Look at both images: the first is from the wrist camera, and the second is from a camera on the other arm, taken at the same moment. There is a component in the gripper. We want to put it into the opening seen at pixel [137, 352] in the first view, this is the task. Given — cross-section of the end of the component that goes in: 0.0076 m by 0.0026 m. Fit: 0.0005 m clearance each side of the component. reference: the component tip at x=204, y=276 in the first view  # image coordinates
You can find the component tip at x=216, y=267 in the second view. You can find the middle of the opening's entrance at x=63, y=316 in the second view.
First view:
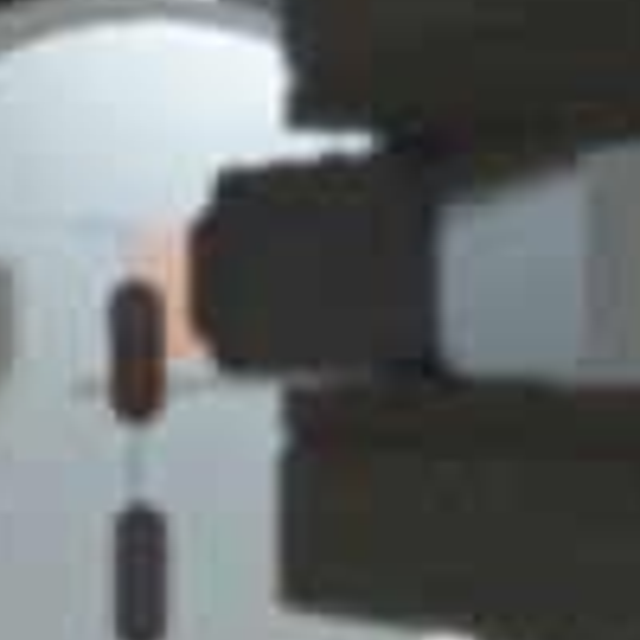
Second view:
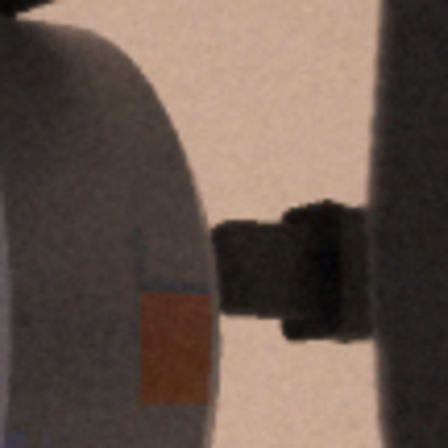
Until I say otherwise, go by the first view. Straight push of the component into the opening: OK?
Not yet. Twist the component 2° anticlockwise, as seen from its tail end. Shift the component 4.2 mm toward the bottom of the picture and 1.7 mm away from the viewer. Then guide it straight in.
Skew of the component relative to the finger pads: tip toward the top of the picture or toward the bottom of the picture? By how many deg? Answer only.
Up, 1°
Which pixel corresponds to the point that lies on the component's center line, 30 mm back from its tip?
x=502, y=258
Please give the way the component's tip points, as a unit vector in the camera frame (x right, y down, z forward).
[-0.57, 0.03, 0.82]
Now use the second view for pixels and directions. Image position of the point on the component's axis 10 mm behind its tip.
x=321, y=272
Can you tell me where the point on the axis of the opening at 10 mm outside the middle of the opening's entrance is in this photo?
x=177, y=322
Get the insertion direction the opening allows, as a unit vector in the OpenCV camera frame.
[-0.90, -0.03, -0.43]
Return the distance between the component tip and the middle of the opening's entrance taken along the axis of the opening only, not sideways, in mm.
12.5 mm
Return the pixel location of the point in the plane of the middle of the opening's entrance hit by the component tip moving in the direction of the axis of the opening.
x=74, y=257
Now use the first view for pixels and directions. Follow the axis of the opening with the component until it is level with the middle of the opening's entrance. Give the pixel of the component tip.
x=110, y=278
